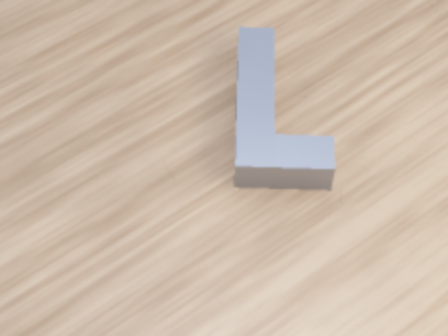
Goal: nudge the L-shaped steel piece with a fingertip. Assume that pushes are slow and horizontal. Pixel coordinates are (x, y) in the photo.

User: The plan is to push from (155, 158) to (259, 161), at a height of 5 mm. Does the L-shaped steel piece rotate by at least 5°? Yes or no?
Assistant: Yes
